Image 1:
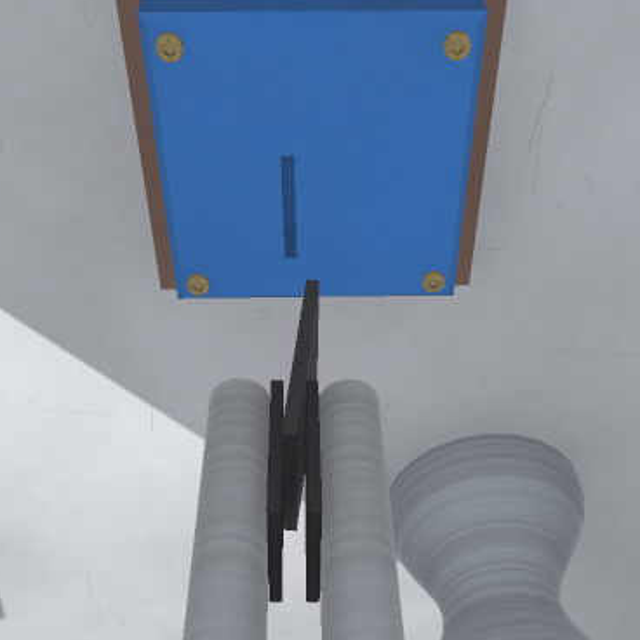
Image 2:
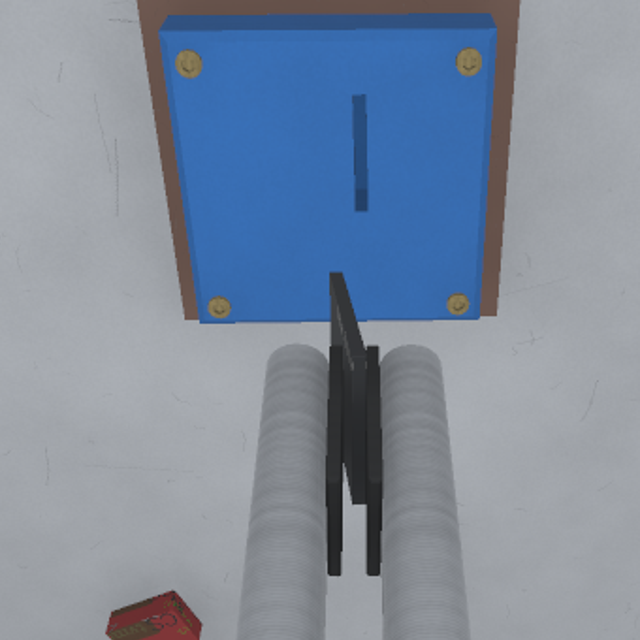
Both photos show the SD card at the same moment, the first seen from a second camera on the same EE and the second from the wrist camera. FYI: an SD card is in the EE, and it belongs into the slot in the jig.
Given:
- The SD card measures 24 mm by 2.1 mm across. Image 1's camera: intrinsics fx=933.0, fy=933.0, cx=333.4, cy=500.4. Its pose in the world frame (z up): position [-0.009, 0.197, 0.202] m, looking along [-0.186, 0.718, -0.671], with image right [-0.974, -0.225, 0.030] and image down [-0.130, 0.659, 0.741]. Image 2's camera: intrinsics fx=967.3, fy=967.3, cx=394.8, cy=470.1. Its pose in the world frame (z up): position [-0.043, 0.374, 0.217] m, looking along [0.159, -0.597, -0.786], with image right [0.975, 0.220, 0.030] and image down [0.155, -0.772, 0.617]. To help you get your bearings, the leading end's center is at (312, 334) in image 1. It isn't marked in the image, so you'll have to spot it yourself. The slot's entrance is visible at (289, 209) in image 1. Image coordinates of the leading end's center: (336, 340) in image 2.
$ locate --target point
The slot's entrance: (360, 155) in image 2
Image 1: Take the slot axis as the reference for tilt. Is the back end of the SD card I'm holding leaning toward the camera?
No.

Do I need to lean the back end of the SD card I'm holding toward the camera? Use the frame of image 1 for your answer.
Yes.

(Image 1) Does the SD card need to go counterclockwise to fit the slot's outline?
Yes

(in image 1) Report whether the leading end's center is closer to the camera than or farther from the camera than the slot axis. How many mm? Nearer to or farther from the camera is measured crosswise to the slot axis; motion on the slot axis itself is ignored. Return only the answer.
Closer, 10.4 mm
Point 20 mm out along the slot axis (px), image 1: (289, 261)
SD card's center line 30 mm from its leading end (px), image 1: (291, 474)
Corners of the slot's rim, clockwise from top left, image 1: (280, 155), (294, 155), (297, 258), (284, 258)
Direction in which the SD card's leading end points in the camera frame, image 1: [0.09, -0.80, 0.59]
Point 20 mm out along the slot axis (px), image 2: (360, 193)
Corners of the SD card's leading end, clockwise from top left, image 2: (329, 271), (342, 271), (343, 402), (331, 403)
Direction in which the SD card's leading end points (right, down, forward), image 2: [-0.15, -0.53, 0.84]
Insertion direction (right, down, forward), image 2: [-0.03, -0.62, 0.79]
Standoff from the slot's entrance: 57.4 mm
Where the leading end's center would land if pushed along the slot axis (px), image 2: (341, 203)
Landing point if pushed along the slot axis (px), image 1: (308, 164)
